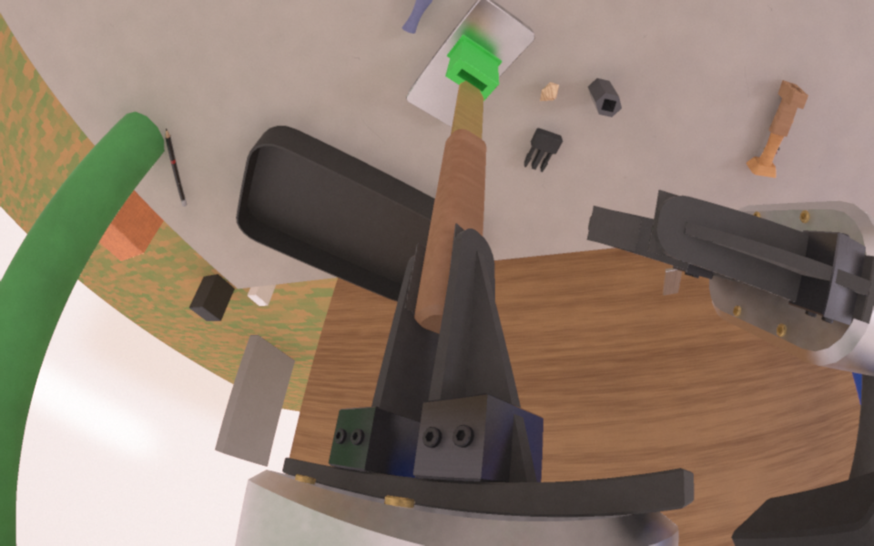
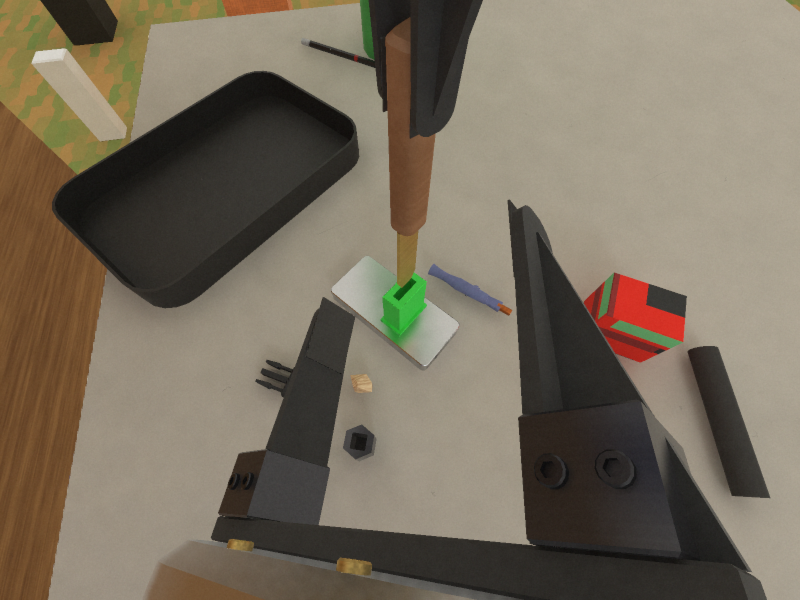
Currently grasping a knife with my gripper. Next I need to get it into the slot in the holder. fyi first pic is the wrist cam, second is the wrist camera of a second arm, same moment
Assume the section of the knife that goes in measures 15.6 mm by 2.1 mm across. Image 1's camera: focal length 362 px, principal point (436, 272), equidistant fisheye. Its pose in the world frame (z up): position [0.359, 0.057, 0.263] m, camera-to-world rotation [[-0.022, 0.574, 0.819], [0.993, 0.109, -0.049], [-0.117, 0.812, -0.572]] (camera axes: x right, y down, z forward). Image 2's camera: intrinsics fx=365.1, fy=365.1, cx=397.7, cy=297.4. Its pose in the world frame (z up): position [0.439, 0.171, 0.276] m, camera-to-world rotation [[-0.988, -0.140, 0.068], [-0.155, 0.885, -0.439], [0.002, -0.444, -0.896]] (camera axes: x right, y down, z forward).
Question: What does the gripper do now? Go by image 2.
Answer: It's lined up and straight, so guide it straight in.

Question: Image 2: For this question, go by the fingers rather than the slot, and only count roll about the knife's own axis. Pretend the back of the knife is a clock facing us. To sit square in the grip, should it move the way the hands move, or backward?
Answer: It should move the way the hands move, 14.8°.

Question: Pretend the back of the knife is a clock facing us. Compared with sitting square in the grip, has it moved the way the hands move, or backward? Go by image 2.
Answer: It has moved backward, 14.8°.
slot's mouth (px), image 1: (472, 80)
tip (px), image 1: (472, 85)
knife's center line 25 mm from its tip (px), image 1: (470, 105)
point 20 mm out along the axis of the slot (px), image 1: (470, 94)
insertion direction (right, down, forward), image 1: [0.12, -0.81, 0.57]
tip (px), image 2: (405, 282)
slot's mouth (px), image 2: (404, 288)
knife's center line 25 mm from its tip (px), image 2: (406, 262)
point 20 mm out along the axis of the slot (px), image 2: (405, 274)
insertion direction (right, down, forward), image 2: [0.00, 0.44, 0.90]
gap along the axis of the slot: 9.6 mm
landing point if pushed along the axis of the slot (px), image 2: (405, 289)
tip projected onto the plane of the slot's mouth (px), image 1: (472, 79)
